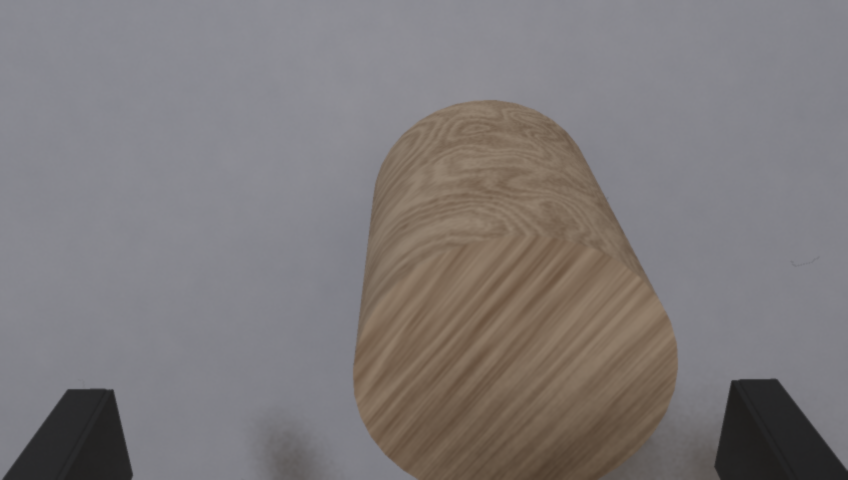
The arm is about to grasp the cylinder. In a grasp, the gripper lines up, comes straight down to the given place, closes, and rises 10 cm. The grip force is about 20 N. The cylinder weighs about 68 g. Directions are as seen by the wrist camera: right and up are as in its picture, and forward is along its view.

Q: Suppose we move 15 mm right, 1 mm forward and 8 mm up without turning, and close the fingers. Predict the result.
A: It's held firmly, and lifts cleanly.
